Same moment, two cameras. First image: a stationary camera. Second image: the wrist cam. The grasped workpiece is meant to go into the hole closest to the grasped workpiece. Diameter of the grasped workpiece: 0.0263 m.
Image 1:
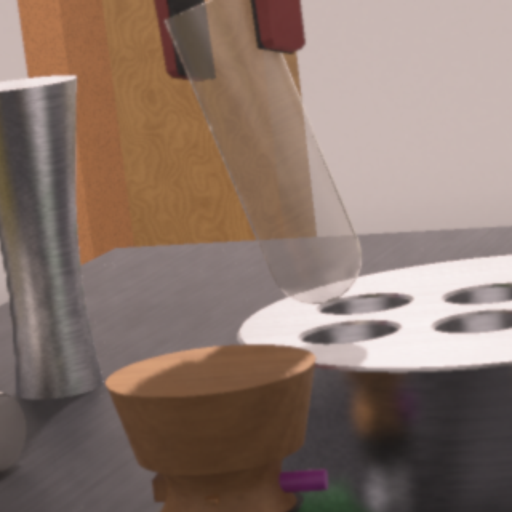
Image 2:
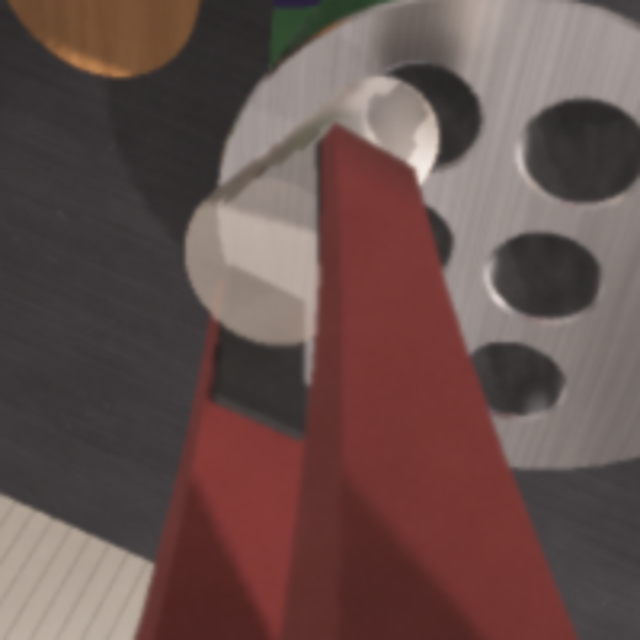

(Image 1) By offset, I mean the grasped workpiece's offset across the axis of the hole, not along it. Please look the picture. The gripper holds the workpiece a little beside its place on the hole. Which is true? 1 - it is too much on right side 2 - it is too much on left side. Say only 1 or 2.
2
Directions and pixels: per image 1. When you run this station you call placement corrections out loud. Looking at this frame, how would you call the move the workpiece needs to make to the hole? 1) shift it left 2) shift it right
2
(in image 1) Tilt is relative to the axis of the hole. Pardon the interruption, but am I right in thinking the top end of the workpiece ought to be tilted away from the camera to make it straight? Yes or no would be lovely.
No
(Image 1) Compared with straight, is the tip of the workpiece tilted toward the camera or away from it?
The tip is tilted 2° toward the camera.
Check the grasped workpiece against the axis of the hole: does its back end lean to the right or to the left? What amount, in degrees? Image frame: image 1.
left, 16°
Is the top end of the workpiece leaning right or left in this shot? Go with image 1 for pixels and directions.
Left.
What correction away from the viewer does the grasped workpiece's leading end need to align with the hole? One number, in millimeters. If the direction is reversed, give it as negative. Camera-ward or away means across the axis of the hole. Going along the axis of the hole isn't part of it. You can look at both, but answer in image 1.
5
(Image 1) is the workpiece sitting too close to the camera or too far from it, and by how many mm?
too close to the camera, 5 mm
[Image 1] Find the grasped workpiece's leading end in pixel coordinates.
(332, 299)
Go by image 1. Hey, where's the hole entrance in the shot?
(349, 331)
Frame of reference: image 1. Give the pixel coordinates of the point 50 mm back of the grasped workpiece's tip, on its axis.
(264, 135)
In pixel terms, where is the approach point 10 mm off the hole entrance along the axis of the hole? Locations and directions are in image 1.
(346, 297)
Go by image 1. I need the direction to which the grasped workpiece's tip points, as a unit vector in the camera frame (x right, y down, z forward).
[0.39, 0.90, 0.18]
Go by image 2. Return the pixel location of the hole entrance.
(421, 118)
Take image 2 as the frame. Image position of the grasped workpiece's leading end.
(389, 124)
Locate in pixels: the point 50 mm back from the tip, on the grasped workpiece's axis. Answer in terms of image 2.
(334, 186)
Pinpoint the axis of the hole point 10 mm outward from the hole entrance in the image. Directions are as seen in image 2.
(412, 139)
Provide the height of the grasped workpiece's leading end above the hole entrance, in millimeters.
11 mm
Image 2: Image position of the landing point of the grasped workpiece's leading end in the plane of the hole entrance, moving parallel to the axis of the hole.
(400, 102)
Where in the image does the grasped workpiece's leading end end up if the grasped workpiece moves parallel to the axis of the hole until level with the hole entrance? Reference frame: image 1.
(336, 337)
